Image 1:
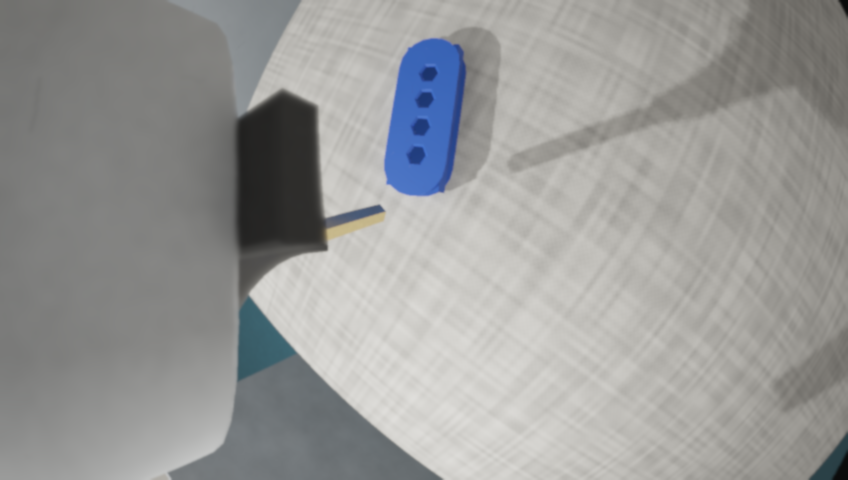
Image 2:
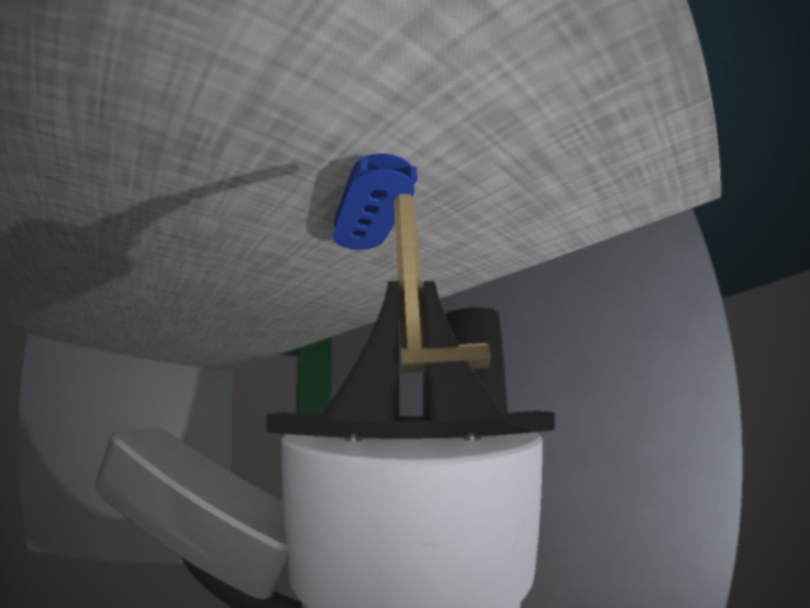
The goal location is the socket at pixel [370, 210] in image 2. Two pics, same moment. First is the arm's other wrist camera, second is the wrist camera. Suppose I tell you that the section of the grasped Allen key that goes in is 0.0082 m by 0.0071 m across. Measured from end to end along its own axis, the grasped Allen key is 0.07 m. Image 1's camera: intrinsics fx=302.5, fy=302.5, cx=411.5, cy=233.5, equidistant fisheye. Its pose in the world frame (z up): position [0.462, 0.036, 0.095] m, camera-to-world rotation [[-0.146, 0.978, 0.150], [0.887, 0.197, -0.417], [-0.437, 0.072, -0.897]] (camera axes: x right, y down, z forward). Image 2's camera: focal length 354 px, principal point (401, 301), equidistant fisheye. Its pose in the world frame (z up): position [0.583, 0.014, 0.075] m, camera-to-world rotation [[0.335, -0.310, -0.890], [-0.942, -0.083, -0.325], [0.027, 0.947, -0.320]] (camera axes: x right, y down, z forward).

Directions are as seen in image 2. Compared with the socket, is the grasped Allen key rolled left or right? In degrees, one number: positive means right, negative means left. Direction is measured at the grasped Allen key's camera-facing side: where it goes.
-20
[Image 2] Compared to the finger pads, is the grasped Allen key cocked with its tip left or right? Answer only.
Left
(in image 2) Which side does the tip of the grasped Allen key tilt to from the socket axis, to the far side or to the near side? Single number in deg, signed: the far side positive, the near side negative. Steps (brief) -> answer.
If it were straight, the grasped Allen key would be seen about 55° from end-on
It's seen about 47° from end-on
Its rear end leans 55 - 47 = 8° to the near side, so its tip points to the far side
So: +8
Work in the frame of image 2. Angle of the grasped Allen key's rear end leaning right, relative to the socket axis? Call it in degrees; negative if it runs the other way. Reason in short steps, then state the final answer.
Tip at (404, 199)
50 mm back along its center line: (411, 313)
If it were straight, that would be at (408, 321)
The difference has a component of 1.8 px right
At about 2.99 px/mm, that's 1.8 / 2.99 = 0.6 mm
Its rear end leans asin(0.6 / 50) = 1° that way, so its tip points left
So: +1
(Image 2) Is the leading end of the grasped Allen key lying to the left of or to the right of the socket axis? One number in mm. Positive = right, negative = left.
+15.2
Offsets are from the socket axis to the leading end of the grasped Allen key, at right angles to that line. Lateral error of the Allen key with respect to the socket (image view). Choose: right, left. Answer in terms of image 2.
Right
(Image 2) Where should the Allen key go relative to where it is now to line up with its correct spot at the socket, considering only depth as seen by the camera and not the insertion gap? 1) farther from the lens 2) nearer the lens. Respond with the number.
1
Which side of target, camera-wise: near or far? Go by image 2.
Near.
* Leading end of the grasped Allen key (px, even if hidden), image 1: (378, 213)
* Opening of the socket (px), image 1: (420, 125)
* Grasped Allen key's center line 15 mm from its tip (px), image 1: (356, 219)
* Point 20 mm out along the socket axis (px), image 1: (399, 113)
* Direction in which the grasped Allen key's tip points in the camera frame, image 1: [0.43, -0.21, 0.88]
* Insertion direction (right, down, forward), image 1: [0.44, -0.07, 0.90]
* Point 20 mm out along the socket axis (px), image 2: (370, 244)
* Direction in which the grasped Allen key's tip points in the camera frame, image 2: [-0.04, -0.89, 0.45]
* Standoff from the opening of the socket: 20.1 mm
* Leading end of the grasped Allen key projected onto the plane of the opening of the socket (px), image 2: (402, 162)
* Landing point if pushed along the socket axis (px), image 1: (401, 212)
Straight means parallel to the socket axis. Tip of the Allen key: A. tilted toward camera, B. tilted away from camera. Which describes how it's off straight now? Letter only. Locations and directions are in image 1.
B
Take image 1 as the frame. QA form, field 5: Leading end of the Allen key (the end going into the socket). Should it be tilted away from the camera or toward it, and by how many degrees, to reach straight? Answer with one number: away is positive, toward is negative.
-3°
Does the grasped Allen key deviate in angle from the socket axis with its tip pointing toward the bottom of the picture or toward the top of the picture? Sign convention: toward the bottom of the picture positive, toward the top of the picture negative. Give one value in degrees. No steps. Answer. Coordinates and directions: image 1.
-8
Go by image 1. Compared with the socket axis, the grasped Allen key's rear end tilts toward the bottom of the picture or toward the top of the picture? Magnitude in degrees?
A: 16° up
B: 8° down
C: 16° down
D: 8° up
B
